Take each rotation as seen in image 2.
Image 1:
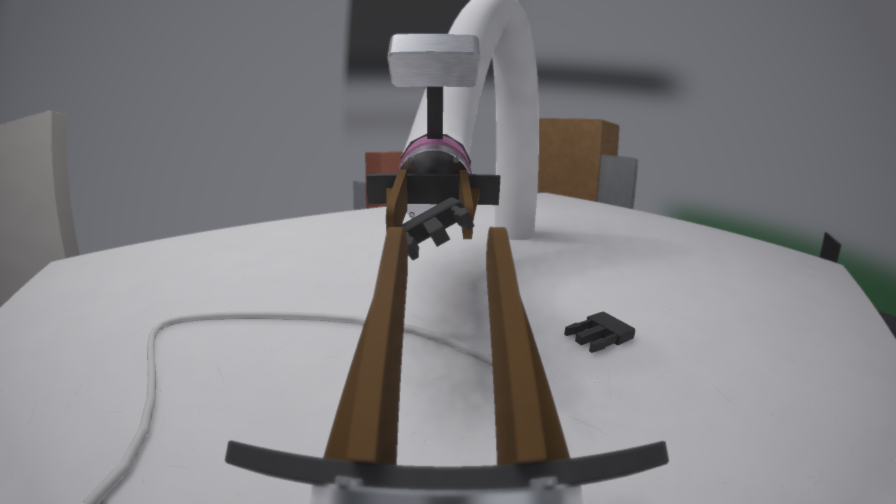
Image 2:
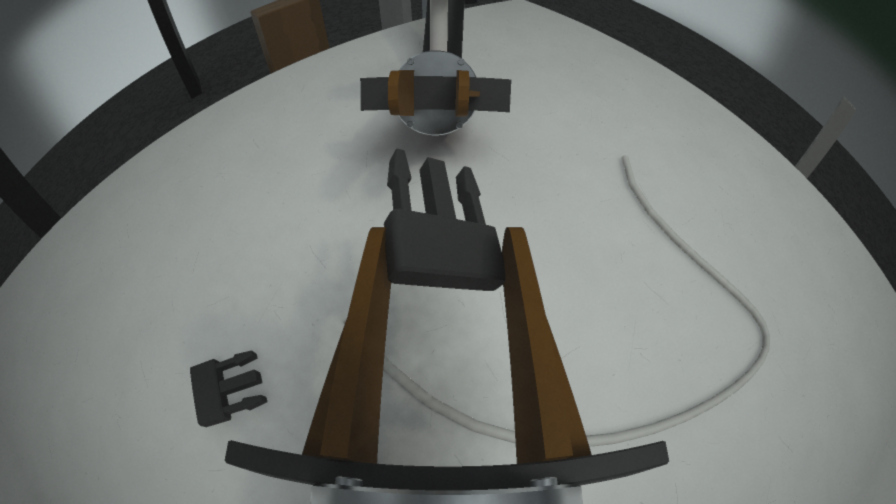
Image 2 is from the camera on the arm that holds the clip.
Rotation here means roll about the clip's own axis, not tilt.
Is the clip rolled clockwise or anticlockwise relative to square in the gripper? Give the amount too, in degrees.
Clockwise, 28°
